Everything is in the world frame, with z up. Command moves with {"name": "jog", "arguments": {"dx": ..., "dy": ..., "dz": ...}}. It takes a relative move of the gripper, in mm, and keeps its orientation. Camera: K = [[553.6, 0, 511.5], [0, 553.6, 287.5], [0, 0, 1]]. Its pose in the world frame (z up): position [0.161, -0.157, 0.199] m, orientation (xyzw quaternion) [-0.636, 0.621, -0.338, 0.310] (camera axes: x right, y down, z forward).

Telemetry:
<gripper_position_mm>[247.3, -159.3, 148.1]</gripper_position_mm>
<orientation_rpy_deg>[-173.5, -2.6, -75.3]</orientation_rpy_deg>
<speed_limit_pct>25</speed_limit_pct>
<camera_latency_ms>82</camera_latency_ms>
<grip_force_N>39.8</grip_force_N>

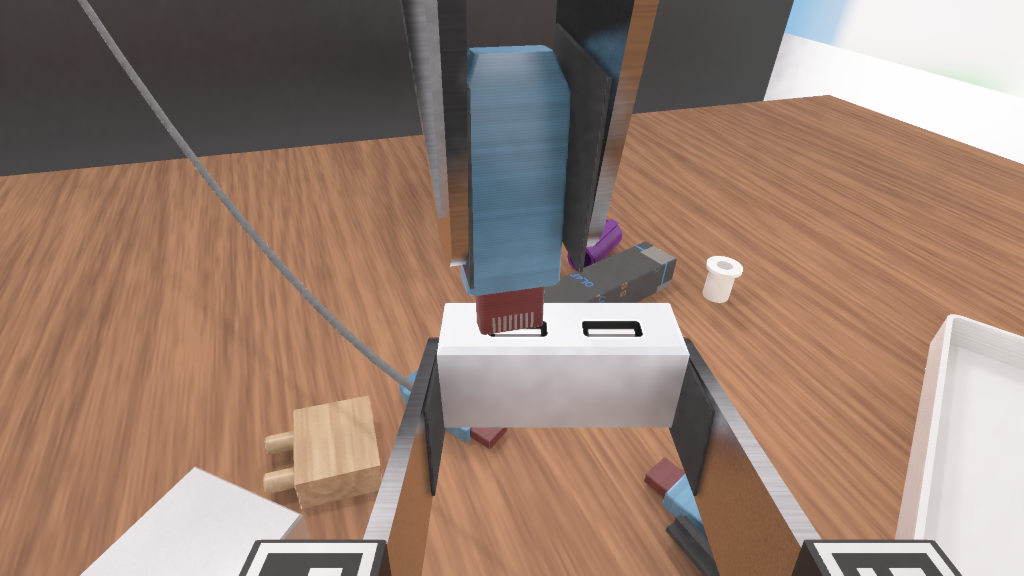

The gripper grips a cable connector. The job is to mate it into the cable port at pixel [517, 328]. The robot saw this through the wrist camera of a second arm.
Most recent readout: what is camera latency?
82 ms

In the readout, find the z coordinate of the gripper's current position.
148.1
